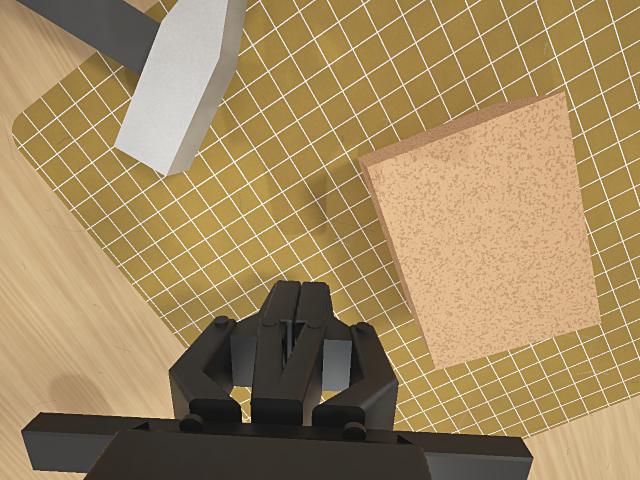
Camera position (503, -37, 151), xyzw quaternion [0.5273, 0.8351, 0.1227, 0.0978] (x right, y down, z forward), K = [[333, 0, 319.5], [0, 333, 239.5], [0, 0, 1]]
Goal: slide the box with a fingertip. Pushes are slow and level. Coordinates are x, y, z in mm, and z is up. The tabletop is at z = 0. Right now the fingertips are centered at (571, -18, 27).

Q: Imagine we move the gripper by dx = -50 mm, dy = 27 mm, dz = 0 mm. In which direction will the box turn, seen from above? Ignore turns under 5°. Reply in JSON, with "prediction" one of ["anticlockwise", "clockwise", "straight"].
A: {"prediction": "clockwise"}

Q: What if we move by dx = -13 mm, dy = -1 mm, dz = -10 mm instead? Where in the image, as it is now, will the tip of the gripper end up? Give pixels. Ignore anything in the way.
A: (312, 268)

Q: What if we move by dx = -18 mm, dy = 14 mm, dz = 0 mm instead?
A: (351, 282)
